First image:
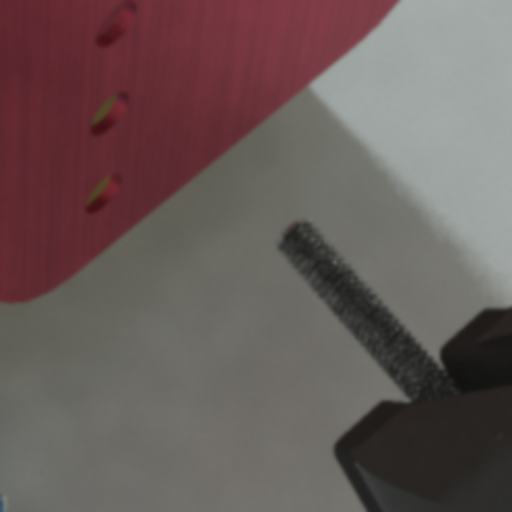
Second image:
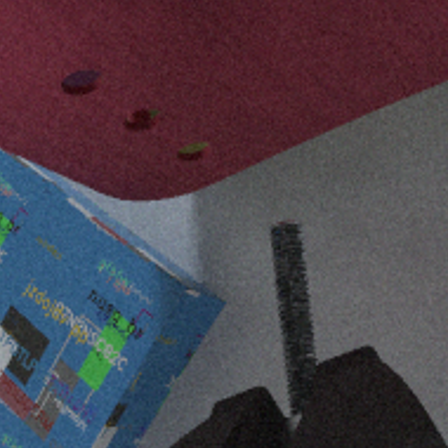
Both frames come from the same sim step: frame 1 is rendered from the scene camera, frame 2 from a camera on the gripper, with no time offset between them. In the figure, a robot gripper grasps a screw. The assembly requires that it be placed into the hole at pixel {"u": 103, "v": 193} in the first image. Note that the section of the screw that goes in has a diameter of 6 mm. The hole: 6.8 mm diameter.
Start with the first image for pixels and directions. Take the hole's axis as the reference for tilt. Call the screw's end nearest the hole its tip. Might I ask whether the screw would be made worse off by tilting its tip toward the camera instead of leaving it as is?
No
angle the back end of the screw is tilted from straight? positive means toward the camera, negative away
+5°
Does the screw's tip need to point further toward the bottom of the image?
Yes
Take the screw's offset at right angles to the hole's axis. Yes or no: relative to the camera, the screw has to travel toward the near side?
Yes
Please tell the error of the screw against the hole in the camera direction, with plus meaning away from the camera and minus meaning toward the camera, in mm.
+6 mm
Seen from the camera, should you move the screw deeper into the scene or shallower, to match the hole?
Shallower
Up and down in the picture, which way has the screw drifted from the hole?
Up
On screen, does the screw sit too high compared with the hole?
Yes
